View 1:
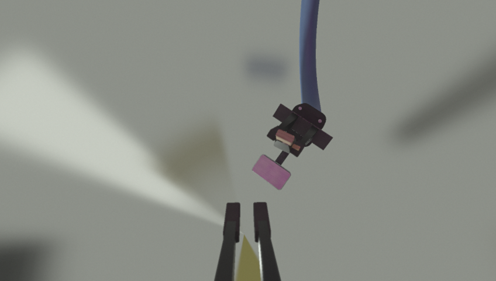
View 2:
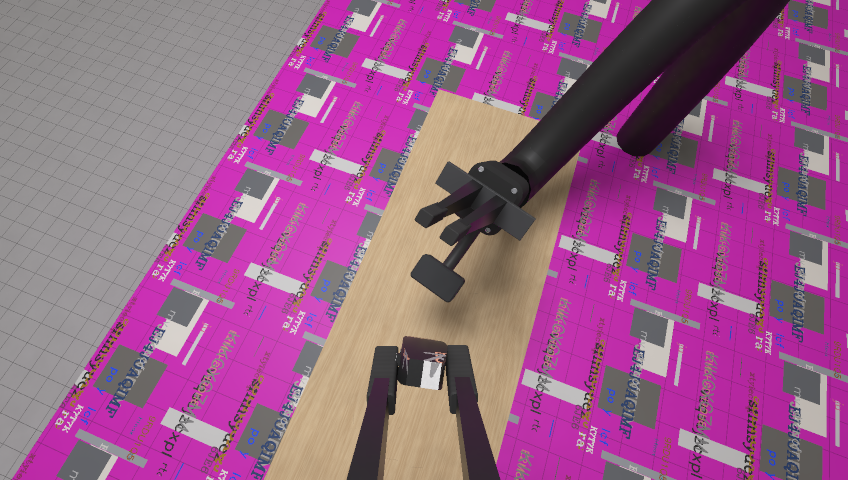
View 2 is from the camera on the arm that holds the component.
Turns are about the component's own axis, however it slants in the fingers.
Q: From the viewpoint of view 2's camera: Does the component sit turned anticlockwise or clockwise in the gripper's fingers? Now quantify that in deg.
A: Clockwise, 9 degrees
